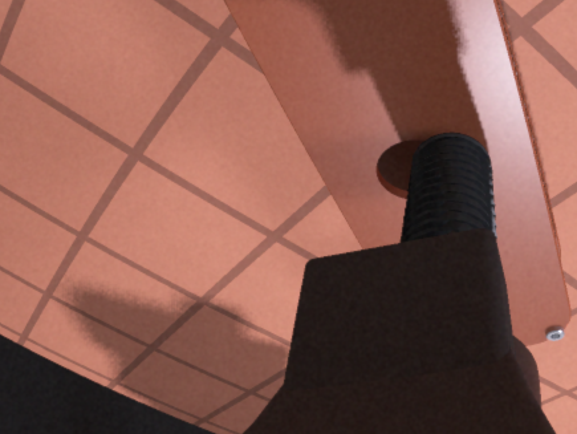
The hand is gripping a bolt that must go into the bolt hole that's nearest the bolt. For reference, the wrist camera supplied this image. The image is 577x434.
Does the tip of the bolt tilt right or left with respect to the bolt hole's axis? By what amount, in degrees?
Right, 3°
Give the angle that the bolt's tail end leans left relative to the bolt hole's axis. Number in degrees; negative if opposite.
+3
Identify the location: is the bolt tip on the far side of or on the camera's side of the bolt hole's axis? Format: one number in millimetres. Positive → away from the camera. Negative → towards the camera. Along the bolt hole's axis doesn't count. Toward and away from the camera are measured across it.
-2.8
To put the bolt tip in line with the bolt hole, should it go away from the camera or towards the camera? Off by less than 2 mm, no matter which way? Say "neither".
Away
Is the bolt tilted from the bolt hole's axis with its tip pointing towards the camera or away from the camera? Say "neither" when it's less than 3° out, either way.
Away
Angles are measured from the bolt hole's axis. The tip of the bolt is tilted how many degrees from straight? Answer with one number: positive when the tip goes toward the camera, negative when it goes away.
-11°
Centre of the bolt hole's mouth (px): (417, 171)
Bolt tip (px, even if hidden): (451, 166)
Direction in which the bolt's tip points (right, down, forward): [0.06, -0.56, 0.83]
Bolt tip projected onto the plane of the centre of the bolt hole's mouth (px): (451, 160)
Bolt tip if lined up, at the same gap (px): (416, 176)
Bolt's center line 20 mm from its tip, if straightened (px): (454, 244)
